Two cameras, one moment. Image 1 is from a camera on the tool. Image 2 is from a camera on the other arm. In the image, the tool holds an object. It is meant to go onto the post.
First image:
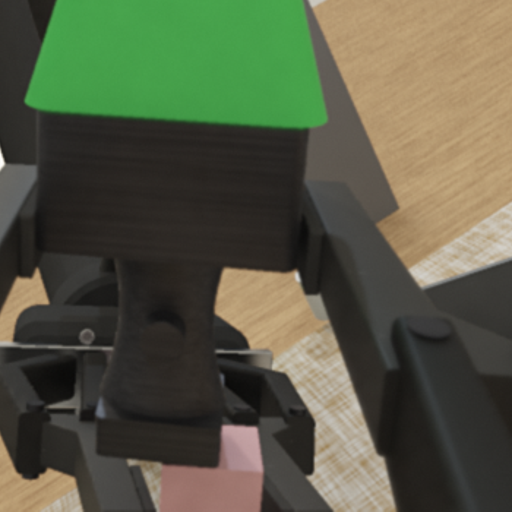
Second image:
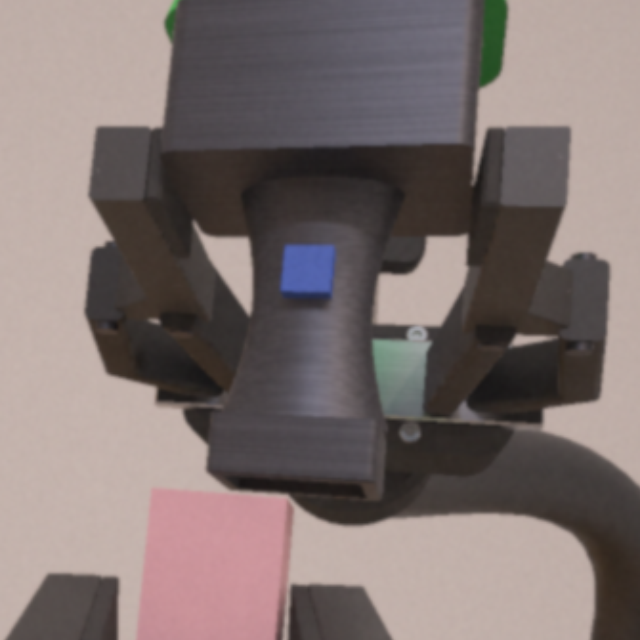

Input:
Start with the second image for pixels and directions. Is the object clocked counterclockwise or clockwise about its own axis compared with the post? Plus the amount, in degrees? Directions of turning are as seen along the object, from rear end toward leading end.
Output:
4 deg clockwise
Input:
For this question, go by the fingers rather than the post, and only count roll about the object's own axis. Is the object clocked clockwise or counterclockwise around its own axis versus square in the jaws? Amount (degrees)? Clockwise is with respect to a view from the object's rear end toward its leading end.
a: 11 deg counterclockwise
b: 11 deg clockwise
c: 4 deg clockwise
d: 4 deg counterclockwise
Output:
c
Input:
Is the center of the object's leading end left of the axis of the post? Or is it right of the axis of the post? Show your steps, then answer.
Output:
Leading end at [295, 487], post at [224, 498]
Gap along the axis ≈ 2.3 mm
Pushed straight on, it lands at [294, 503]
Its miss has a component of 69.8 px right
Scale that way ≈ 7.39 px/mm
Offset = 69.8 / 7.39 = 9.4 mm
Final answer: Right
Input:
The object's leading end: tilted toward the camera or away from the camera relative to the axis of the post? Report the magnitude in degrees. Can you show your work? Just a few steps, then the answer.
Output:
Leading end at [295, 487]
50 mm back along its center line: [326, 142]
If it were straight, that would be at [325, 137]
The difference has a component of 4.9 px away from the camera
At about 3.18 px/mm, that's 4.9 / 3.18 = 1.5 mm
Its rear end leans asin(1.5 / 50) = 2° that way, so its leading end points toward the camera
Final answer: 2 deg toward
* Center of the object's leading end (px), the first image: [160, 432]
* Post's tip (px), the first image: [211, 445]
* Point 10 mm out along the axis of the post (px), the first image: [214, 397]
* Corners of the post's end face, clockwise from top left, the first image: [163, 421], [256, 427], [263, 472], [161, 465]
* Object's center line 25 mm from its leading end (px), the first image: [166, 311]
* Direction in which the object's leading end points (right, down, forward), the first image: [-0.04, 0.97, 0.25]
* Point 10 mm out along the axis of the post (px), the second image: [231, 426]
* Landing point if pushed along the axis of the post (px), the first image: [160, 443]
